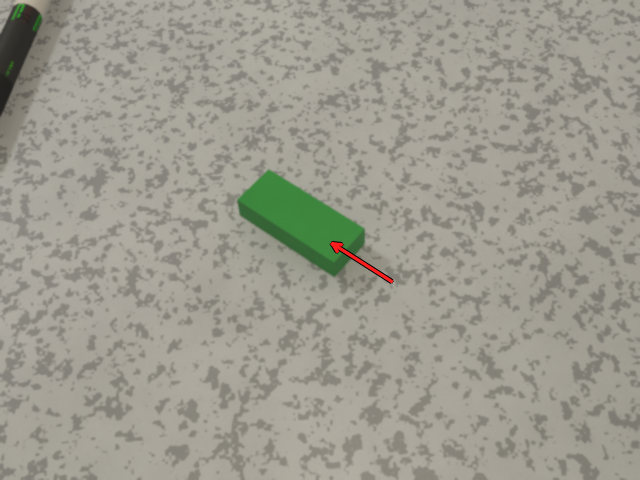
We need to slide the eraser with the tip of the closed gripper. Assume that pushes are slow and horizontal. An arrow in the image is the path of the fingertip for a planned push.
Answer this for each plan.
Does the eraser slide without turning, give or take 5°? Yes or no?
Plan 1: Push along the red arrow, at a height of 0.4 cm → Yes
